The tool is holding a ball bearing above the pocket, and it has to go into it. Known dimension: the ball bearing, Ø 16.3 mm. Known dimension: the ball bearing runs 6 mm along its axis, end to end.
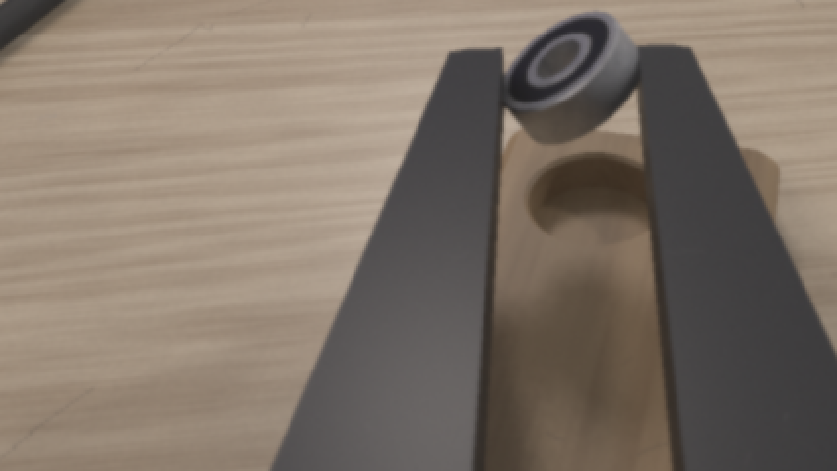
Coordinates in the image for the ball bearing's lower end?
(583, 92)
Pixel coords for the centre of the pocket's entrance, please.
(594, 196)
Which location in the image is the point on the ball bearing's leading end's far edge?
(583, 53)
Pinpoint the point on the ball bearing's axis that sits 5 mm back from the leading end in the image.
(560, 62)
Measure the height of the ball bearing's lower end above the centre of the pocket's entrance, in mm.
17.9 mm
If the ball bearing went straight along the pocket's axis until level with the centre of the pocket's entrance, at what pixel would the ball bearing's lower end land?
(585, 208)
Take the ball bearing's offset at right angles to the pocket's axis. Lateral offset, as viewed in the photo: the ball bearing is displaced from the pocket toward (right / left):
Left
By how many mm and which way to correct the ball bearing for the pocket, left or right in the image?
1.2 mm right
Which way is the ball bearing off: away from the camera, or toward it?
toward
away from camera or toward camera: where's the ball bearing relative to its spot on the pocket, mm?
toward camera, 2.3 mm
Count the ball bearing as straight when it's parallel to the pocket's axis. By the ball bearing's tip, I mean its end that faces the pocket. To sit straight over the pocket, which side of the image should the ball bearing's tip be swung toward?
Left
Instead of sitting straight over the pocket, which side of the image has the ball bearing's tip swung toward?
Right
